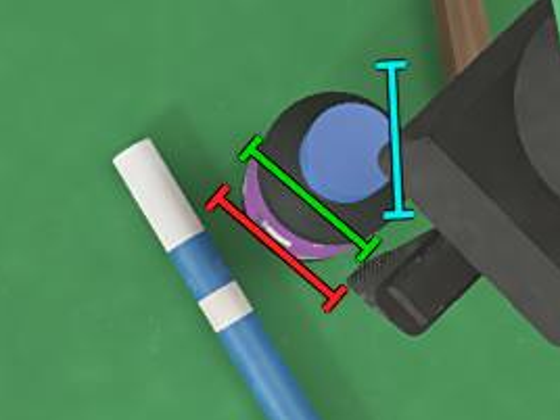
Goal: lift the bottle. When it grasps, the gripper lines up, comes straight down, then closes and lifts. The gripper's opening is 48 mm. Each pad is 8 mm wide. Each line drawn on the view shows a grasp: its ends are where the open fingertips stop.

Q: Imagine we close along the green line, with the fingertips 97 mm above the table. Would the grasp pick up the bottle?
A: No.
